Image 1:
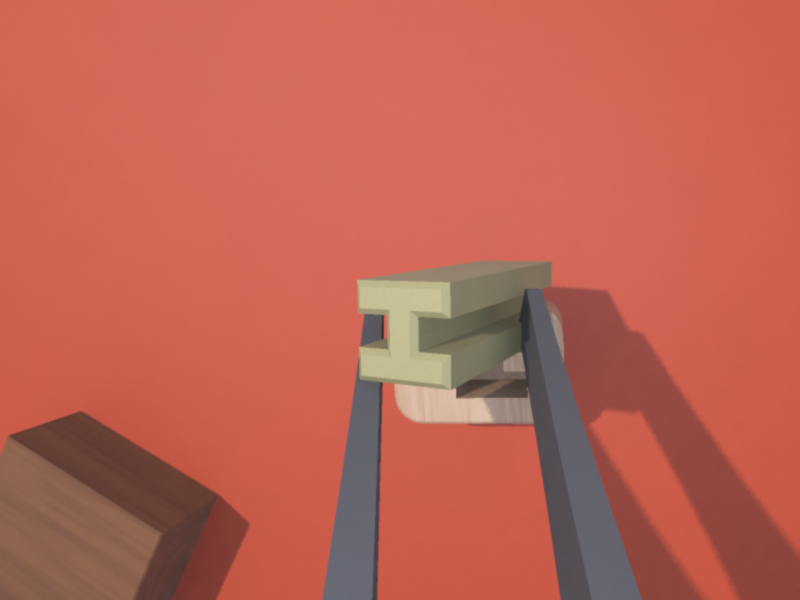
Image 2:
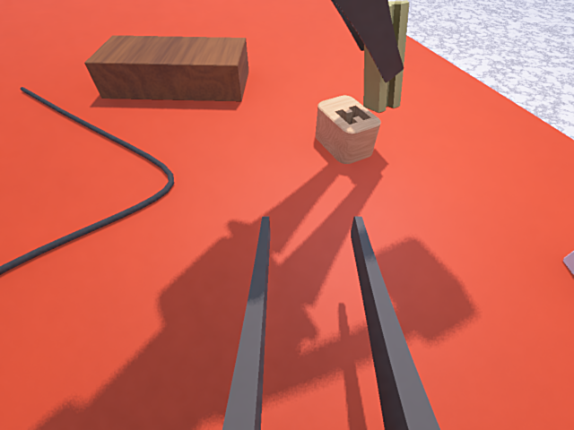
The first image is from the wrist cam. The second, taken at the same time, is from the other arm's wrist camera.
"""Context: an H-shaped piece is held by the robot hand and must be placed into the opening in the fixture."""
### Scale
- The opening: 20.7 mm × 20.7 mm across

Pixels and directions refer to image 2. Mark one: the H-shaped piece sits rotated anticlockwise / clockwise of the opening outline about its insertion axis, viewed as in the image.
clockwise
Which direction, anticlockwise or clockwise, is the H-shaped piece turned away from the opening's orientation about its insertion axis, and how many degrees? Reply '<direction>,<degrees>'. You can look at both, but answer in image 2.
clockwise,3.4
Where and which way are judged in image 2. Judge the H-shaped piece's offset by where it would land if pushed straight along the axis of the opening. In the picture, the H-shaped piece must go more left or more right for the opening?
More left
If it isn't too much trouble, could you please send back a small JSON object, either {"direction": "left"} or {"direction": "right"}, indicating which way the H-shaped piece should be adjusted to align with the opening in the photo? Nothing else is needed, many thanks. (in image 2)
{"direction": "left"}
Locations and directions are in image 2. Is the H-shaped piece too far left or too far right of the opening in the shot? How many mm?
Right, 20 mm
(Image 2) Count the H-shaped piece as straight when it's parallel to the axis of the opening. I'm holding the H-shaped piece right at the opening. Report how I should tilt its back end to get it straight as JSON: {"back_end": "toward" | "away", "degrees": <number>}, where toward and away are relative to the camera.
{"back_end": "toward", "degrees": 10.0}
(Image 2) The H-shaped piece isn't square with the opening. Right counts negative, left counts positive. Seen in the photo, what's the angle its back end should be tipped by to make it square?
-11.4°
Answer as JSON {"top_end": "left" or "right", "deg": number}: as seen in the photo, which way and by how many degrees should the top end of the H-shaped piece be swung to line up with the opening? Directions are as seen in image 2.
{"top_end": "right", "deg": 11.4}
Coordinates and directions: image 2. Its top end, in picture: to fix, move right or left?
right
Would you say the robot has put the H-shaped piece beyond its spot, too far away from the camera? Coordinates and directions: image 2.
Yes
